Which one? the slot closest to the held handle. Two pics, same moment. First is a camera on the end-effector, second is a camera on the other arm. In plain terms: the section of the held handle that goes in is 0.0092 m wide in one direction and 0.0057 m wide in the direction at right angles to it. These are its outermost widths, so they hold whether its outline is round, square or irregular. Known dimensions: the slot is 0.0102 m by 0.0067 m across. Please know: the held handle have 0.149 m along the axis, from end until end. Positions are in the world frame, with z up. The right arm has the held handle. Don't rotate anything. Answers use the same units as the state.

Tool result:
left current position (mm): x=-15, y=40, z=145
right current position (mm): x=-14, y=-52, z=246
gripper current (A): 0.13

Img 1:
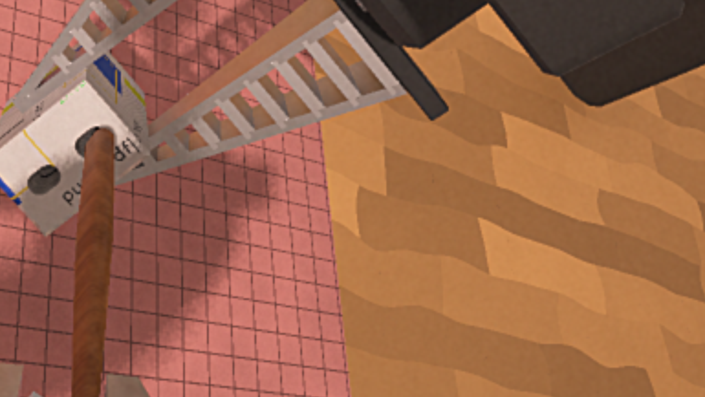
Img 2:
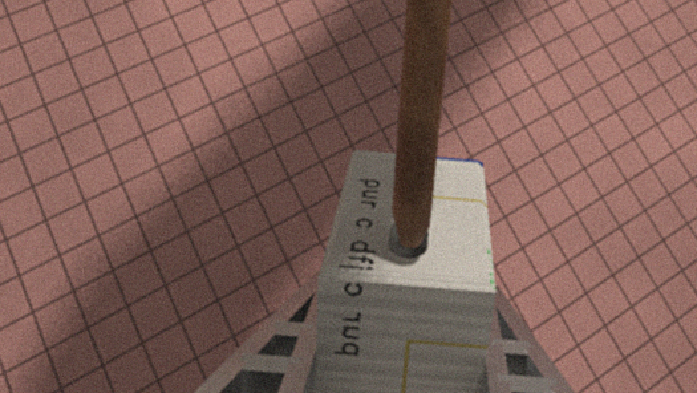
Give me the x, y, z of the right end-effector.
x=-14, y=-52, z=246
